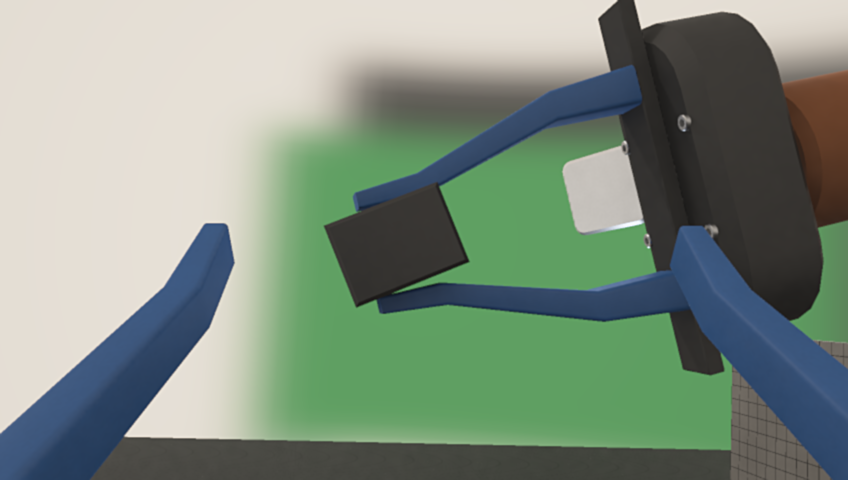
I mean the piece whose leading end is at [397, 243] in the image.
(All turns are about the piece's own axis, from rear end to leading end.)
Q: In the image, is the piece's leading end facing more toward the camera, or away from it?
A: Toward
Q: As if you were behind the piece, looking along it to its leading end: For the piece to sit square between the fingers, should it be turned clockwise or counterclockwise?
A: Counterclockwise
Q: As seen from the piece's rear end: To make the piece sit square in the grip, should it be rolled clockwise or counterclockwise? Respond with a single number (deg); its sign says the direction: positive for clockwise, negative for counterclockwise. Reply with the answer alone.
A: -8.7
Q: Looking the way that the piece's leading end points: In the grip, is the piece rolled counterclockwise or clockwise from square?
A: Clockwise
